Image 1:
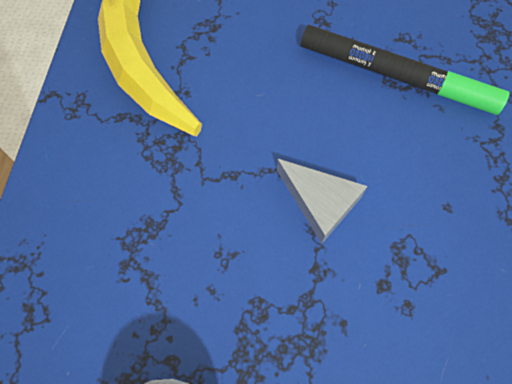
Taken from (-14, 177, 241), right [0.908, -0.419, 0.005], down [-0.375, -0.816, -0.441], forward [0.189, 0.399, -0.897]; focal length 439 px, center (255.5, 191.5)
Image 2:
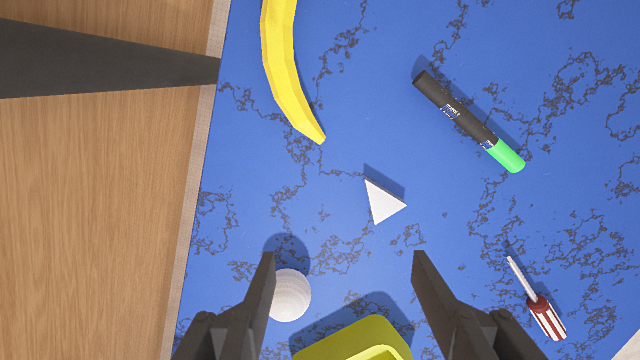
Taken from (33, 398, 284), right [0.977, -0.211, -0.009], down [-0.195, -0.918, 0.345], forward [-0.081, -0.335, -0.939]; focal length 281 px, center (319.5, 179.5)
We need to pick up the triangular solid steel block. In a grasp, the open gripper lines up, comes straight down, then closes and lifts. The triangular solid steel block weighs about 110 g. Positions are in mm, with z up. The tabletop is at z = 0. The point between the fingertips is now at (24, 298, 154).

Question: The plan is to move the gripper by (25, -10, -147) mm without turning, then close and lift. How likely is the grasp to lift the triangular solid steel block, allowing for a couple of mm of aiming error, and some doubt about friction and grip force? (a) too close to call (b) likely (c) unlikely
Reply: a
